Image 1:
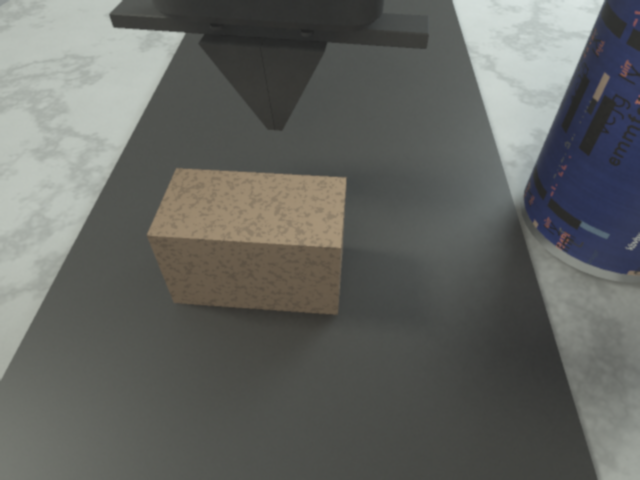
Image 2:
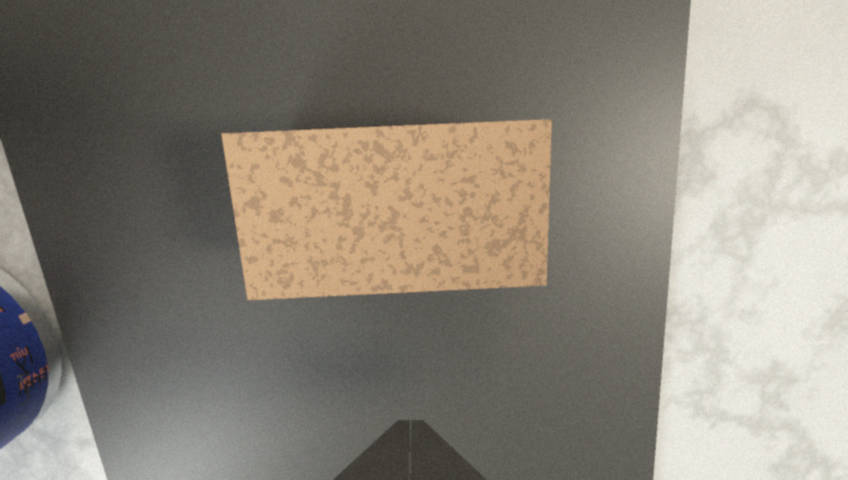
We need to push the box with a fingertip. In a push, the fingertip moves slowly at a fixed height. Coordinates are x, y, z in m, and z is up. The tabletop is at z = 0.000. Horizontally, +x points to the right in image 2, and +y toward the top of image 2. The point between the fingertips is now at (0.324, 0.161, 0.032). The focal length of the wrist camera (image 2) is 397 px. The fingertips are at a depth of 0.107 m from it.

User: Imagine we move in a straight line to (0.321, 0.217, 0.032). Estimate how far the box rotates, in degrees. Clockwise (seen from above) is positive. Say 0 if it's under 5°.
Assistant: 0
